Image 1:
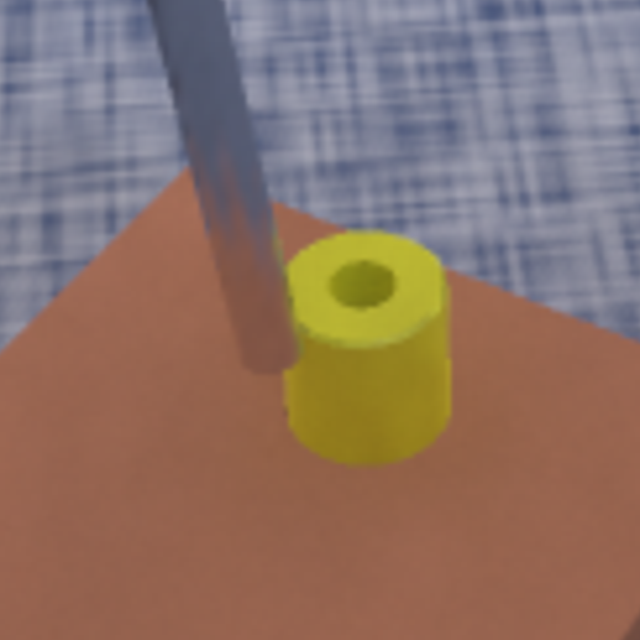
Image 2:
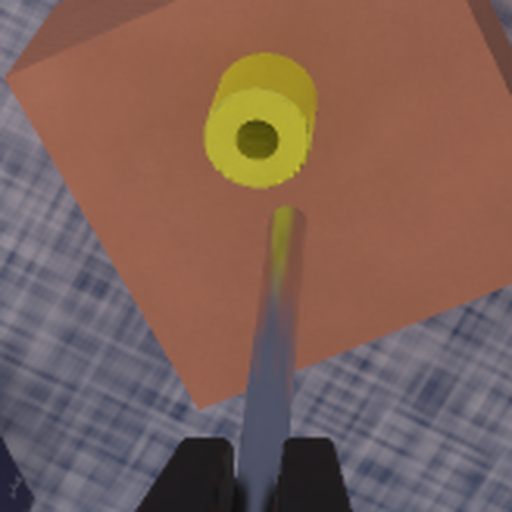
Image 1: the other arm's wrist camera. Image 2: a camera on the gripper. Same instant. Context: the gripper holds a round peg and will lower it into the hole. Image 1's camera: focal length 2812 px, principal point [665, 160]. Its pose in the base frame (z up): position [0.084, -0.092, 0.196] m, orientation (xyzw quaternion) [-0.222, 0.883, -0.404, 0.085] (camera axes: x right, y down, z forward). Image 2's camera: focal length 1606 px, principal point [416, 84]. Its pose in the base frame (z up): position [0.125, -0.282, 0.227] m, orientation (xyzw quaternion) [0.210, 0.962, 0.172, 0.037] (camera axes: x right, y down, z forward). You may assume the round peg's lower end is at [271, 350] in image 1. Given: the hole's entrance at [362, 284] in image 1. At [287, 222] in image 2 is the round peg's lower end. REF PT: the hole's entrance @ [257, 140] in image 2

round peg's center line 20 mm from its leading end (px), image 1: [225, 165]
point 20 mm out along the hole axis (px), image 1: [350, 86]
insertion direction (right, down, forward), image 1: [-0.03, 0.75, 0.66]
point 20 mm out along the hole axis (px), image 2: [240, 208]
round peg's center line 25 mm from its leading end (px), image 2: [275, 344]
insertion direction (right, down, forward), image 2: [0.00, -0.35, 0.94]
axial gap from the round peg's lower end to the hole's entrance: 1.8 mm
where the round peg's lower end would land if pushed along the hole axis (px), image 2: [289, 216]
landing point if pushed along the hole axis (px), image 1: [272, 367]
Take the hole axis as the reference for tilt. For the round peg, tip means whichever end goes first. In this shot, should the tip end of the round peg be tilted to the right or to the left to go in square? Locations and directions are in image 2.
It should be tilted to the right.
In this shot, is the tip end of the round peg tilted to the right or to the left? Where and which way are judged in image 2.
It's tilted to the left.
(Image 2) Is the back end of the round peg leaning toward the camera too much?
No
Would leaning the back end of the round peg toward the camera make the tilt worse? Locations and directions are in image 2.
No
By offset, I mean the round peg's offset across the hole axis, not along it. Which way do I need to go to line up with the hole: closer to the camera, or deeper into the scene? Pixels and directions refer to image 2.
Closer to the camera.
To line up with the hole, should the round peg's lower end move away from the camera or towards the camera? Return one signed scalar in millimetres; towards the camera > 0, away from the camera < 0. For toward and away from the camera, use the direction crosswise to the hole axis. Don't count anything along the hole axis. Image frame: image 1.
-8.2
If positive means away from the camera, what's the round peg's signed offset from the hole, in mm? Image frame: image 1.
-8.2 mm
